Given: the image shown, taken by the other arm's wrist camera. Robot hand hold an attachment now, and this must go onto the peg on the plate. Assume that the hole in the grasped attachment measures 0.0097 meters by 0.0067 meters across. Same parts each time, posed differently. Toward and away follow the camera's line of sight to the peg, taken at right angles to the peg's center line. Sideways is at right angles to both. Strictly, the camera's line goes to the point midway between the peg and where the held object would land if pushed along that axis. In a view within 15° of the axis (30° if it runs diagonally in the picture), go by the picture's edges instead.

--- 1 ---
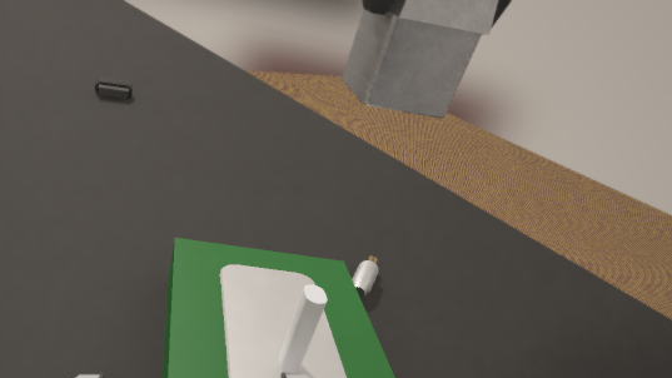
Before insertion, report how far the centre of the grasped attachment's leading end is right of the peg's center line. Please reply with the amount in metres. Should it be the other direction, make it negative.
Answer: 0.0000
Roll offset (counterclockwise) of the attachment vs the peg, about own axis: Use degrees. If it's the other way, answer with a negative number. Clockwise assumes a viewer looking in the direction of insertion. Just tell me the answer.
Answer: 0
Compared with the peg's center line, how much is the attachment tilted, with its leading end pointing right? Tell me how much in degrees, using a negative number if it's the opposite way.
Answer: 0
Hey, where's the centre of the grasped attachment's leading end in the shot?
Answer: [389, 98]

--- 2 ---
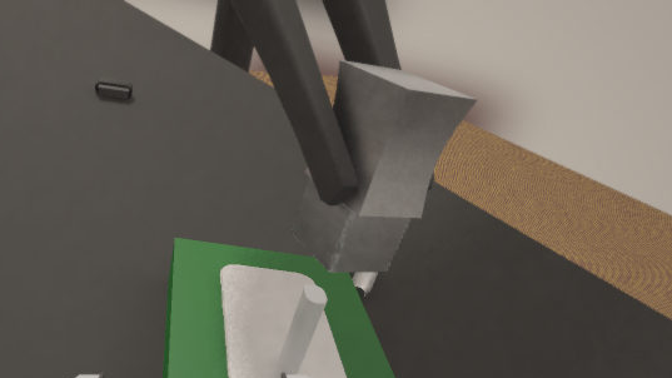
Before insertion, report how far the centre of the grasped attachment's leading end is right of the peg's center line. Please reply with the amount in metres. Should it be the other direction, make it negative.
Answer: +0.0014
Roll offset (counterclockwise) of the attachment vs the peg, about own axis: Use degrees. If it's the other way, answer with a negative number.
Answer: +18
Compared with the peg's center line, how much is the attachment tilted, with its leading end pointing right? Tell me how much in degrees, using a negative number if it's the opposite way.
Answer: 0
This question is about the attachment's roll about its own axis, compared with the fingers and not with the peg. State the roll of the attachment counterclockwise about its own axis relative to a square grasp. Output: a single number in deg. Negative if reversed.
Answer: 0
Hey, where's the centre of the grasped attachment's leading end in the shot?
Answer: [337, 251]

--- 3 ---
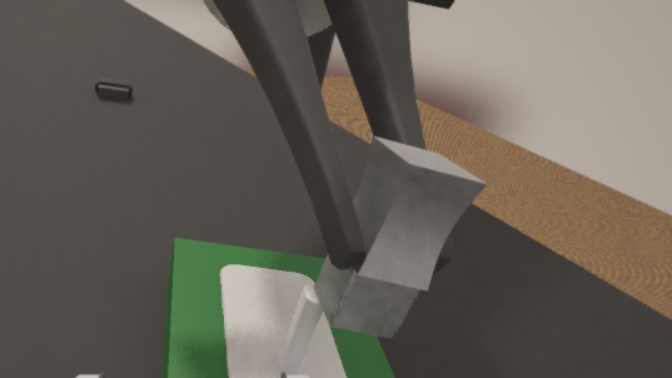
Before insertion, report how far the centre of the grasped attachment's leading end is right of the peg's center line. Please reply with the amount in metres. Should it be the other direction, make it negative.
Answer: +0.0104
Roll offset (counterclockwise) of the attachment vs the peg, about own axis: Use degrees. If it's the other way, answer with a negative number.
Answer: -1
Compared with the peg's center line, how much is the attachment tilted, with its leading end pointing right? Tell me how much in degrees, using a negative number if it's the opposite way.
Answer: -2
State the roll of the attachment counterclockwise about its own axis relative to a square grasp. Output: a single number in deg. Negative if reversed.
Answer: -11
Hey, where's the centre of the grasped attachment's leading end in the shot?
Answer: [351, 312]

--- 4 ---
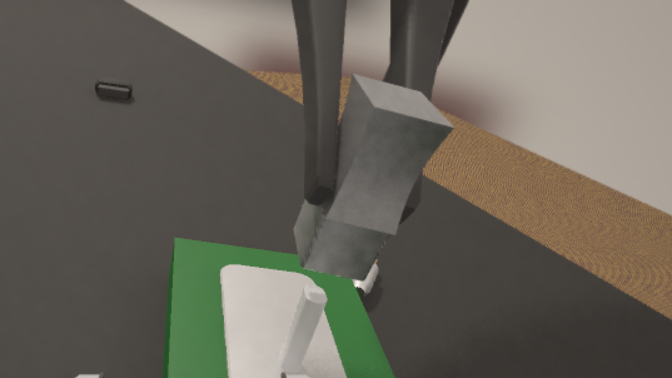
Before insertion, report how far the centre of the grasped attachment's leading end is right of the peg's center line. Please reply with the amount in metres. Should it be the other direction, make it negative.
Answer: -0.0008
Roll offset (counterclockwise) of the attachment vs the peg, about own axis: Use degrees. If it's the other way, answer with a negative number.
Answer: -3
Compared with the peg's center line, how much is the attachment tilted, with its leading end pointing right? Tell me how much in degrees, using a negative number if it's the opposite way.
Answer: -4
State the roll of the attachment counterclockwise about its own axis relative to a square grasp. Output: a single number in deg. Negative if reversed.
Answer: 0
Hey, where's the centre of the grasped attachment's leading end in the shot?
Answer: [327, 254]

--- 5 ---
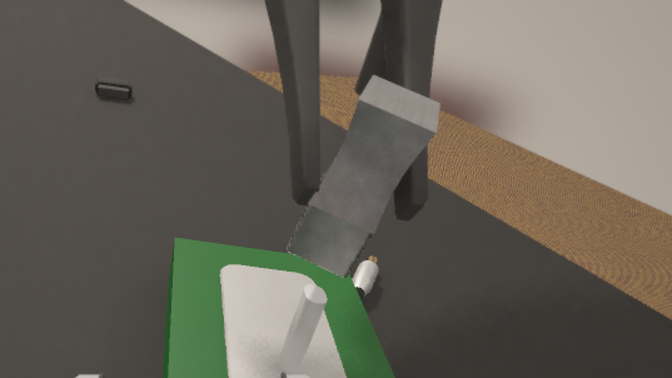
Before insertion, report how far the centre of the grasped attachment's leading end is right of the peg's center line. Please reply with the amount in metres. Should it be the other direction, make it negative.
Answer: -0.0025
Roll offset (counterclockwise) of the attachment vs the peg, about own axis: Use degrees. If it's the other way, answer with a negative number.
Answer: -22
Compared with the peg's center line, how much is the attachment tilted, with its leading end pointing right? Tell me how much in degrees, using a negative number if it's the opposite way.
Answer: -8
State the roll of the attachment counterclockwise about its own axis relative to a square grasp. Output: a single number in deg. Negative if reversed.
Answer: -23
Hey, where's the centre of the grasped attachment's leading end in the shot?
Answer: [322, 247]

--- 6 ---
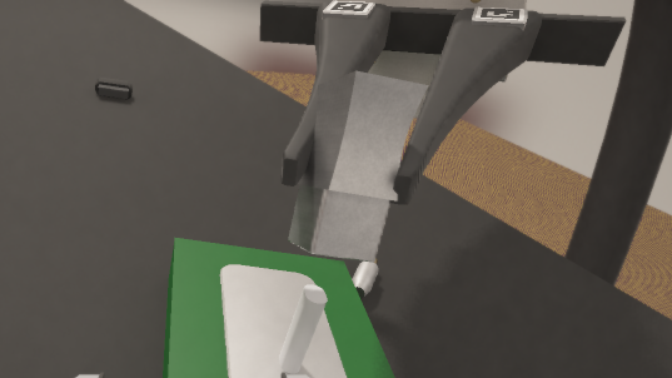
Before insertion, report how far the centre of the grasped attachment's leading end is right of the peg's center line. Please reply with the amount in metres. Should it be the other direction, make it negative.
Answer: -0.0007
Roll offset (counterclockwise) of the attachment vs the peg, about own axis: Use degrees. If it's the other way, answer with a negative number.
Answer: +3
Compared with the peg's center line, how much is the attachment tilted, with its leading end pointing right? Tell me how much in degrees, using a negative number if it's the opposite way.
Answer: +7
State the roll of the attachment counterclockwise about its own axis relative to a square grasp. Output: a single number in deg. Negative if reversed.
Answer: +30
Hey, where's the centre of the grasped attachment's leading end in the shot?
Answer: [328, 251]

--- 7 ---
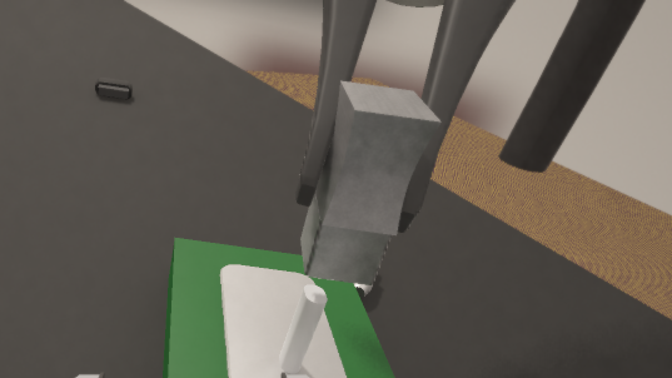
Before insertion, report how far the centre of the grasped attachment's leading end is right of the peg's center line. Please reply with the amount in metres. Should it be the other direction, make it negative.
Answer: +0.0016
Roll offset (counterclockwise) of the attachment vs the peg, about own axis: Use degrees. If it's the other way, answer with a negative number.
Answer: -6
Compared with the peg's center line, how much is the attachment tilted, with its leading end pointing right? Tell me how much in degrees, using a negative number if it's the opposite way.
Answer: +3
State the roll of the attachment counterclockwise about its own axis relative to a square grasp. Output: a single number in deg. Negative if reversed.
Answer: +11
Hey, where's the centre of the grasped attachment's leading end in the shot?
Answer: [334, 261]
